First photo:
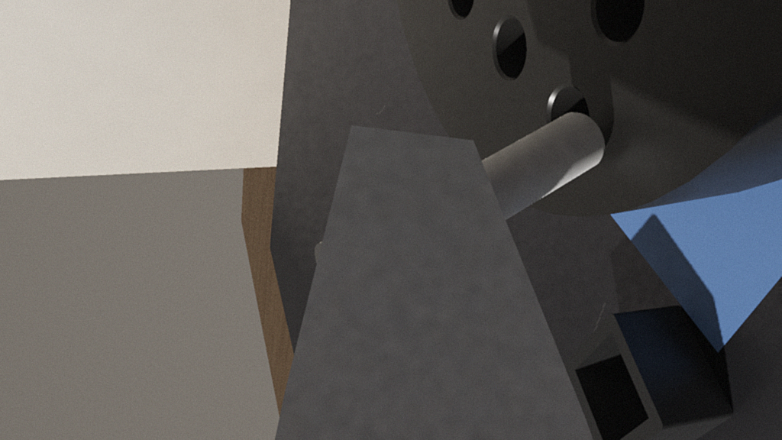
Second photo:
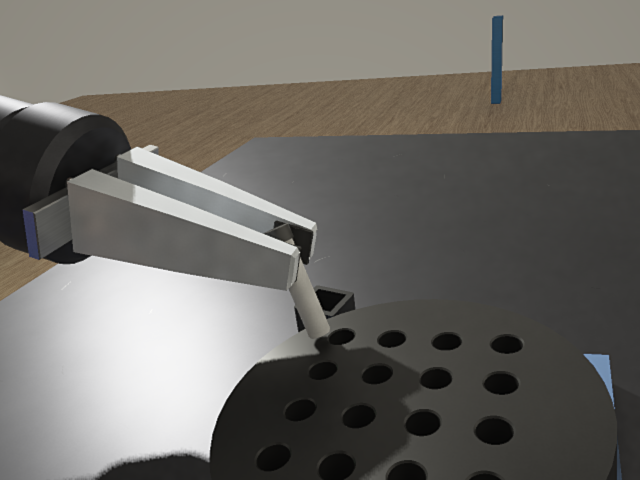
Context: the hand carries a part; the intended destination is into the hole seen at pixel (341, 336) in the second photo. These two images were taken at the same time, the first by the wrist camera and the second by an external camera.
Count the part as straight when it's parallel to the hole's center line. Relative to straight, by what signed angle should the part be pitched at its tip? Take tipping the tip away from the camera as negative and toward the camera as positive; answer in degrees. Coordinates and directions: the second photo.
-17°
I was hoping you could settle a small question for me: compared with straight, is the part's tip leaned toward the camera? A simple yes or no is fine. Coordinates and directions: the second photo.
Yes
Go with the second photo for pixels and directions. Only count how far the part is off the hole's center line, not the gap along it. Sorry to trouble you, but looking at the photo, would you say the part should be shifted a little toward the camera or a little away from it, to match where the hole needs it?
toward
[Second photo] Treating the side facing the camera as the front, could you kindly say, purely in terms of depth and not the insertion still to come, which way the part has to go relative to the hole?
Toward the front
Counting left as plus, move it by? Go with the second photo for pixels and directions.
-9.0 mm
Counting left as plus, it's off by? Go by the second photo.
9.0 mm
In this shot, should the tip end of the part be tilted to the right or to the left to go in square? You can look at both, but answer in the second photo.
It should be tilted to the left.
